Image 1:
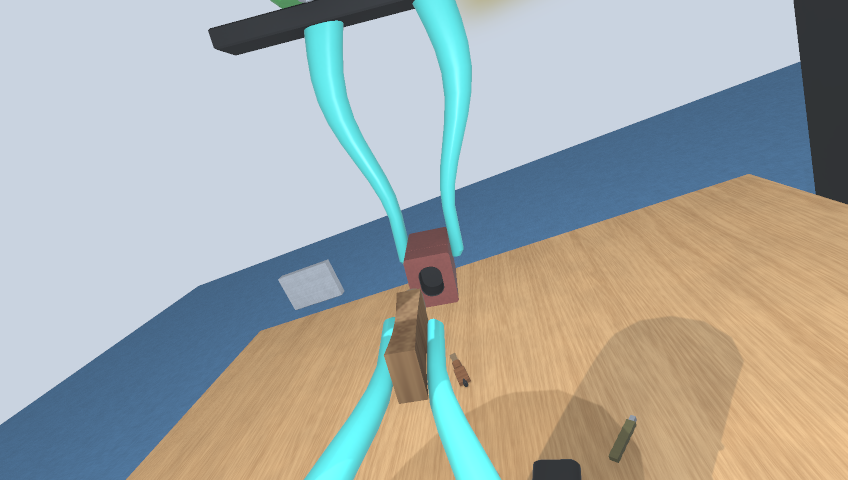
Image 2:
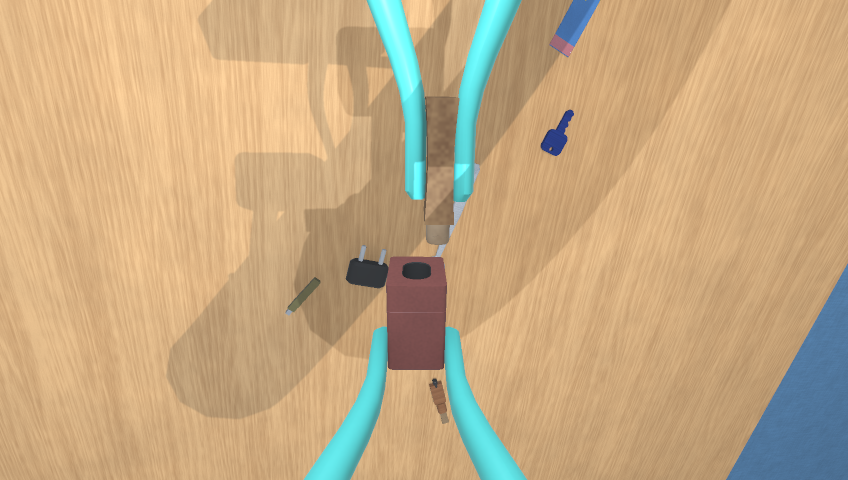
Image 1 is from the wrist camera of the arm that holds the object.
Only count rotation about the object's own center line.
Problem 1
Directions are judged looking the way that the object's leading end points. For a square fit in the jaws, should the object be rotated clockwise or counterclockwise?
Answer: Clockwise
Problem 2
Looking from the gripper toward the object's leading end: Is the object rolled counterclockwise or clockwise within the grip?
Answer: Counterclockwise
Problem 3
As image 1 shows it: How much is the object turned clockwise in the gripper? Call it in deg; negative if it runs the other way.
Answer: -16
